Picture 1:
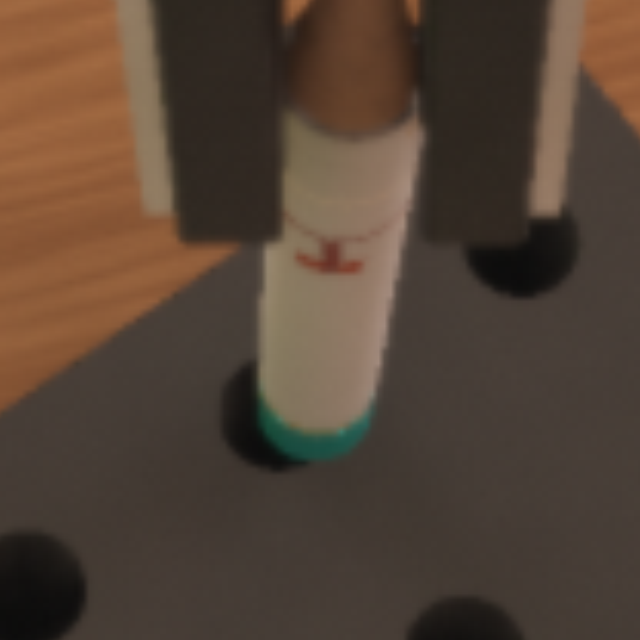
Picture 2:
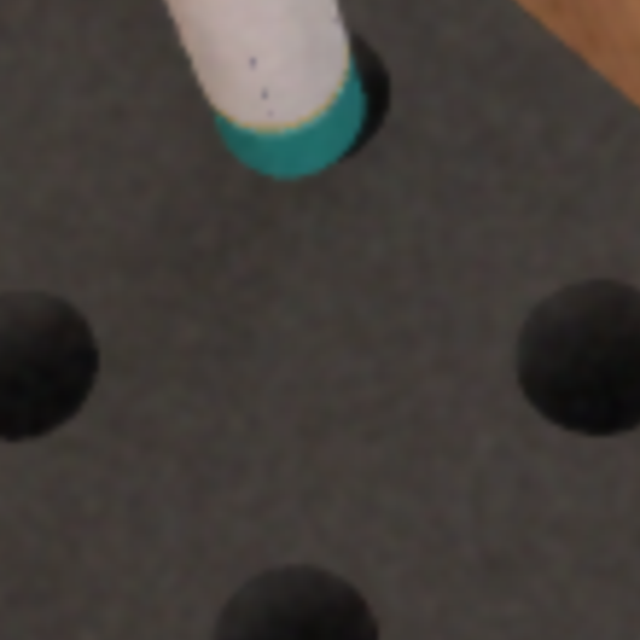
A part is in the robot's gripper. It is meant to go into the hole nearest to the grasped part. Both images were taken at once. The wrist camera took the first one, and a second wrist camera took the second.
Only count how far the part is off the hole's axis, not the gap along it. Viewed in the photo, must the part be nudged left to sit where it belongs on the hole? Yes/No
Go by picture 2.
No
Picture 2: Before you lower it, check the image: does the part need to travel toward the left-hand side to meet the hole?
No
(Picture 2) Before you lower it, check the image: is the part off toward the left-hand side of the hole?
Yes
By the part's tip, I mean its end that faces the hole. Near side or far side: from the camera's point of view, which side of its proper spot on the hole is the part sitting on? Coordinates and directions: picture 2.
Near side
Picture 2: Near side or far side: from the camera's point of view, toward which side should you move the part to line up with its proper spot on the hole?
Far side
